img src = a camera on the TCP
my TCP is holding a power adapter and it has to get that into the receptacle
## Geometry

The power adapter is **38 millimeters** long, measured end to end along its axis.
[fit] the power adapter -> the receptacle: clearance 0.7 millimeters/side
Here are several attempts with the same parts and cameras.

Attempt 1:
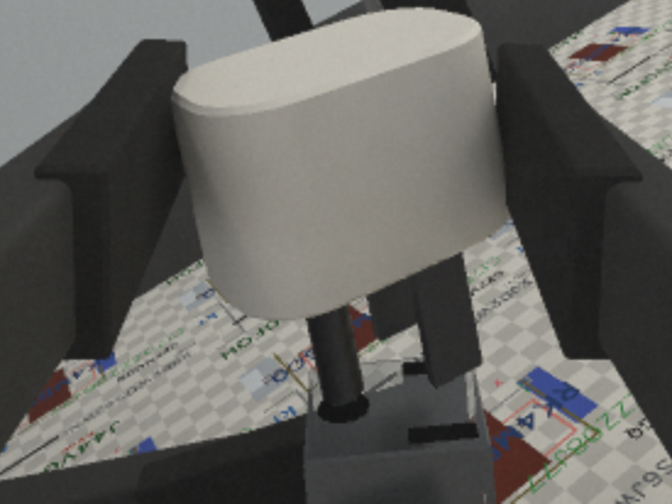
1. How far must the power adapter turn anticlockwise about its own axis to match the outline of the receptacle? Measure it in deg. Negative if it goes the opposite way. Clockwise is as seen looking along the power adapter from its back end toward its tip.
-27
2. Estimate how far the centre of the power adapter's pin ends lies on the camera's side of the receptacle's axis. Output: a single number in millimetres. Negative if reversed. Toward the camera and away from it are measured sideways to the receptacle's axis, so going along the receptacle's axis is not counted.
2

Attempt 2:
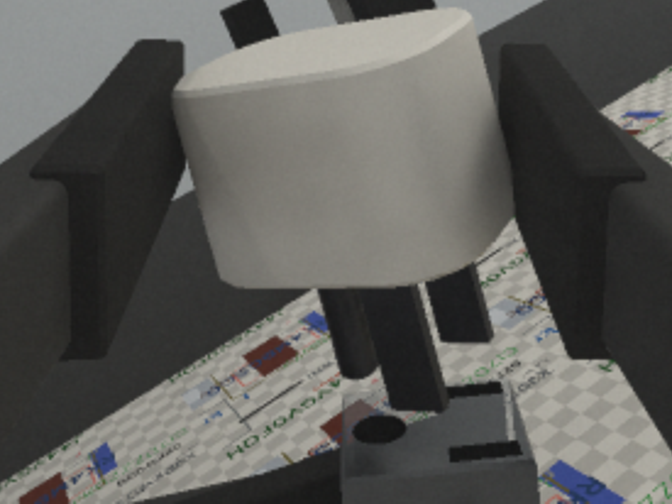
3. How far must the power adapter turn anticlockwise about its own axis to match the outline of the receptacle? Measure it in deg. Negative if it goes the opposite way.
30
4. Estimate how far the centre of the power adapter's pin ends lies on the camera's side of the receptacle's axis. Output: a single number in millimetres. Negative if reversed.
0

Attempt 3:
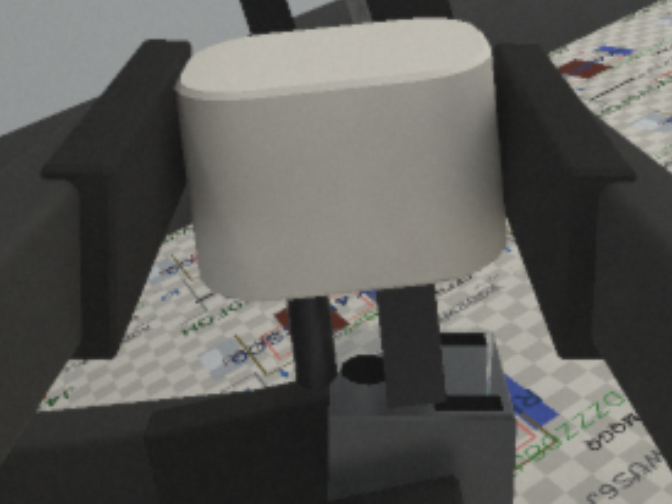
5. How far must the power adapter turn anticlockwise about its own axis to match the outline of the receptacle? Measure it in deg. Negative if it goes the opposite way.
0
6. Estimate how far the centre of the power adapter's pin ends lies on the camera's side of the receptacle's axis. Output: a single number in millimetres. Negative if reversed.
3

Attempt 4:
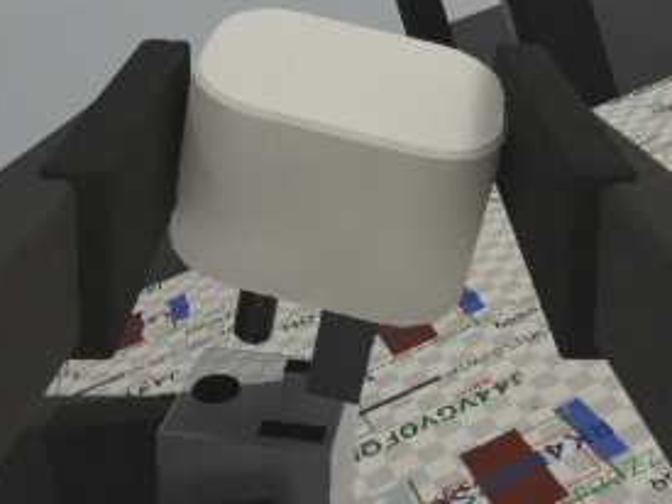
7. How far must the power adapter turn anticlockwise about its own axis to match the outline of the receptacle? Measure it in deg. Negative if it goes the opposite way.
-2
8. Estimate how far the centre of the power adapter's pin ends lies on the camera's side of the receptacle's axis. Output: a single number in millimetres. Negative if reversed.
1
